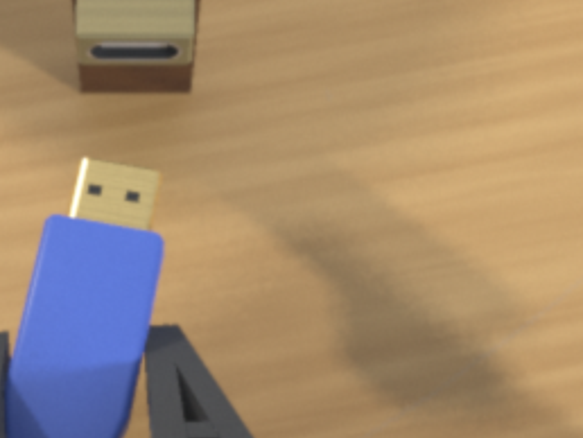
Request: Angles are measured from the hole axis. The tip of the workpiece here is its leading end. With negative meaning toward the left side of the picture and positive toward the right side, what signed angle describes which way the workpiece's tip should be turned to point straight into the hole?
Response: -10°
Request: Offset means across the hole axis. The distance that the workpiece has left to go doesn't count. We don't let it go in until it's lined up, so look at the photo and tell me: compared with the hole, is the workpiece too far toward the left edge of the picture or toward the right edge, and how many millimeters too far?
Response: Toward the left edge, 1.1 mm
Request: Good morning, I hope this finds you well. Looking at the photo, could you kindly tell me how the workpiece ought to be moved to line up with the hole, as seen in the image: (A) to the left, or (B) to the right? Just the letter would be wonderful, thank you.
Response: B
